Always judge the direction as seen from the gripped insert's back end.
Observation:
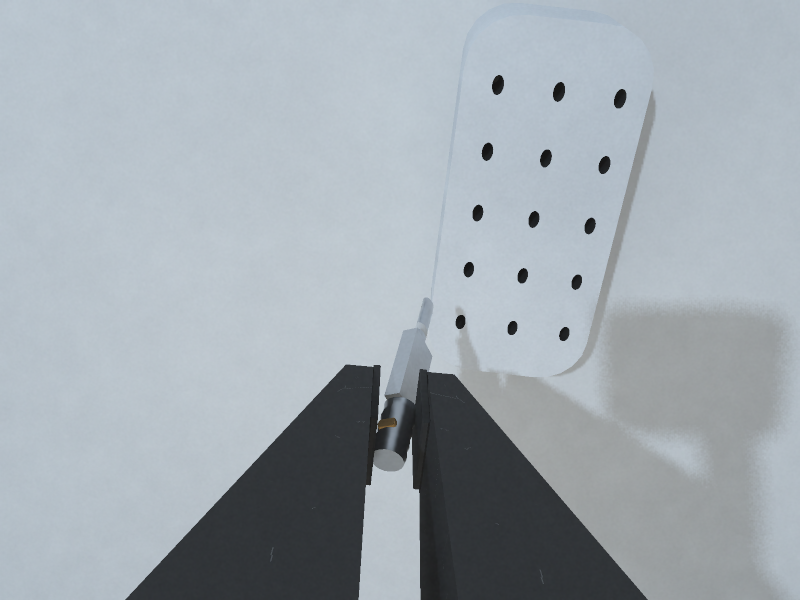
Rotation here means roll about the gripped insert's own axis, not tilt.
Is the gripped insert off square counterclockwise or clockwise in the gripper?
counterclockwise
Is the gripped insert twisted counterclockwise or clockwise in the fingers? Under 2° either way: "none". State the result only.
counterclockwise
